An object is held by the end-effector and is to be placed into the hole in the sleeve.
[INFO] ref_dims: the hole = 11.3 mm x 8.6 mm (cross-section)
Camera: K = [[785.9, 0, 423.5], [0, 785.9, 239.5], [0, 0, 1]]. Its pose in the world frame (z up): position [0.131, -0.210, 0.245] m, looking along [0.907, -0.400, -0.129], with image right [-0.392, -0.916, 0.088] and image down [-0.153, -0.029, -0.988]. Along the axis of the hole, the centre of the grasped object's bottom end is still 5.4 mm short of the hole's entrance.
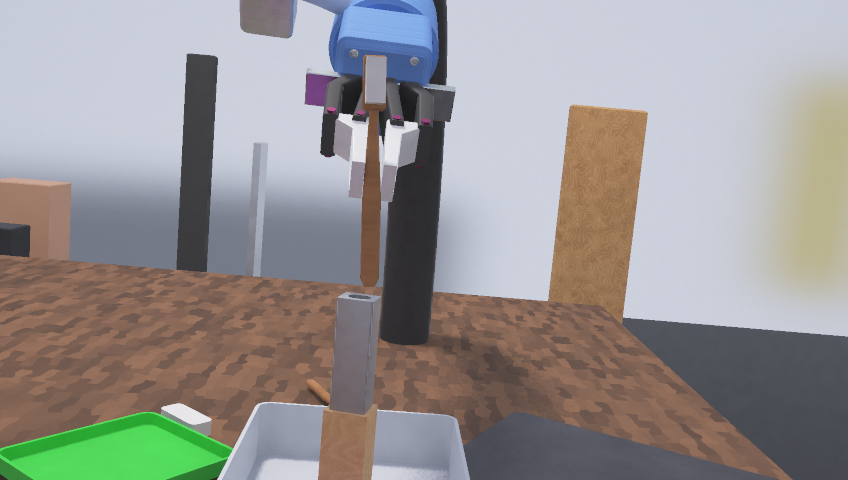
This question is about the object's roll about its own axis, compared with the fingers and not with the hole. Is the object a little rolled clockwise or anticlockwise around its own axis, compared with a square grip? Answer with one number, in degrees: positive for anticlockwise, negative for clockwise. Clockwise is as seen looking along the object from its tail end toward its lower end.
4

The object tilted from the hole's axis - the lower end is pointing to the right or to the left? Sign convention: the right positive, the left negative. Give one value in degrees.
3

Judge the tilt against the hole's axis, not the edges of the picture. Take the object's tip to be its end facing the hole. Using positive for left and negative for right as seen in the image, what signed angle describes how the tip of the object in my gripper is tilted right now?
-3°

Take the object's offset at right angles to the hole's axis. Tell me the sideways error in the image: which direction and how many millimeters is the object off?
Right, 4.3 mm

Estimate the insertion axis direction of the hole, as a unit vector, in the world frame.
[0.00, 0.00, -1.00]

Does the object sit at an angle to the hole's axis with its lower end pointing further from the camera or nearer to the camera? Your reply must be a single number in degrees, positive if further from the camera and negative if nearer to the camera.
-3

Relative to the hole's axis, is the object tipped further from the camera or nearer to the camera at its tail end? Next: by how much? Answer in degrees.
further, 3°

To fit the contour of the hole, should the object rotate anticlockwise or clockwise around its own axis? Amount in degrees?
clockwise, 20°

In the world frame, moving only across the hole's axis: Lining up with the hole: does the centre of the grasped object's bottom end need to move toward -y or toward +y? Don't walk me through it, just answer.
+y

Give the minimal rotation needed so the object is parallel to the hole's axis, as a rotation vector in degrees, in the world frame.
[2, -4, 0]

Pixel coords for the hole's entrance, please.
x=359, y=296

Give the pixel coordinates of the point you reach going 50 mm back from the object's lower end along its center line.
x=371, y=183

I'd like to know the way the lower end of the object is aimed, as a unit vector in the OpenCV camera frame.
[-0.03, 1.00, 0.09]

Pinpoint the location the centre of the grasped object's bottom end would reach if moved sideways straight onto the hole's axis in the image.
x=360, y=285

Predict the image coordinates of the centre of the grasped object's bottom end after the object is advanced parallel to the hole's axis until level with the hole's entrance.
x=368, y=297

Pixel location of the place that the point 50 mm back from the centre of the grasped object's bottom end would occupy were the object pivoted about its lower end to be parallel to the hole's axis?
x=377, y=184

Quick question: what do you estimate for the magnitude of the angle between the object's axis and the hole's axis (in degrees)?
4°
